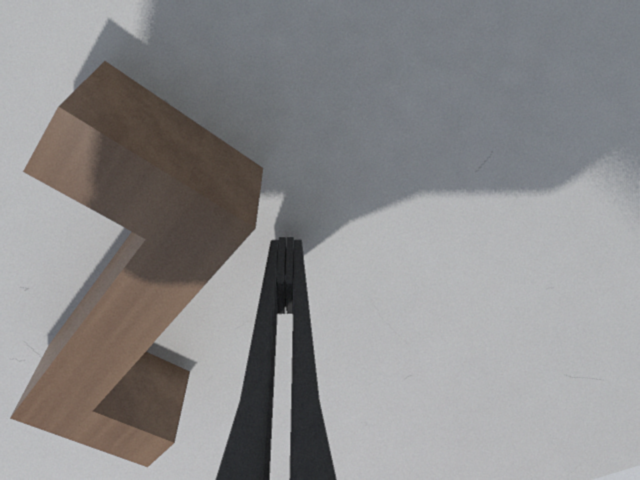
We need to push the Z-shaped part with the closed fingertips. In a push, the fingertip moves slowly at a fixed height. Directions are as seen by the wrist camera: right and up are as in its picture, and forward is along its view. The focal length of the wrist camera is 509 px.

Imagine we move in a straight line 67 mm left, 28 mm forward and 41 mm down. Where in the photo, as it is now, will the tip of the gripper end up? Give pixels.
[93, 374]

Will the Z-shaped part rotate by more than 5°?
Yes.

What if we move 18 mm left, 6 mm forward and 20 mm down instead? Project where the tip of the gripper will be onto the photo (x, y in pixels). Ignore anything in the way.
[227, 321]
